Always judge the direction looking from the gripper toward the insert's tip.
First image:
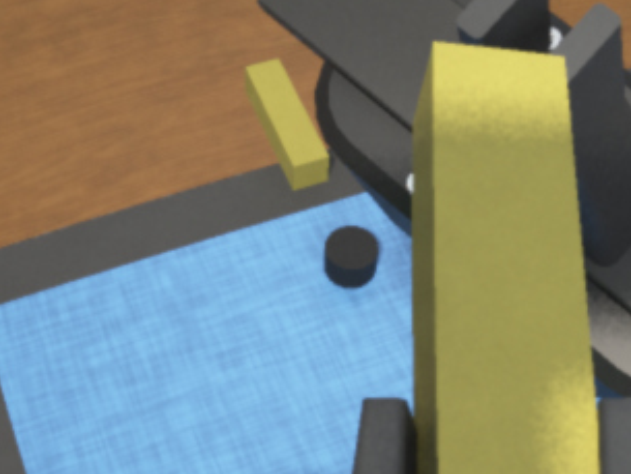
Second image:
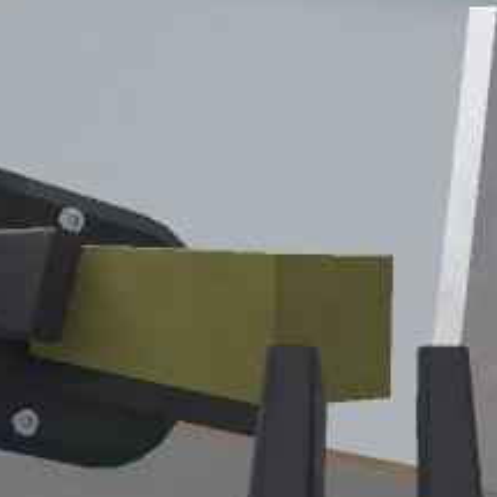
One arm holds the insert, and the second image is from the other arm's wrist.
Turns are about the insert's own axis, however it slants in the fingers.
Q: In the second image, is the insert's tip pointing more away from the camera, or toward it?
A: Toward
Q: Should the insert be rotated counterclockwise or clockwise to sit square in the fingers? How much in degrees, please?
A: 14° counterclockwise
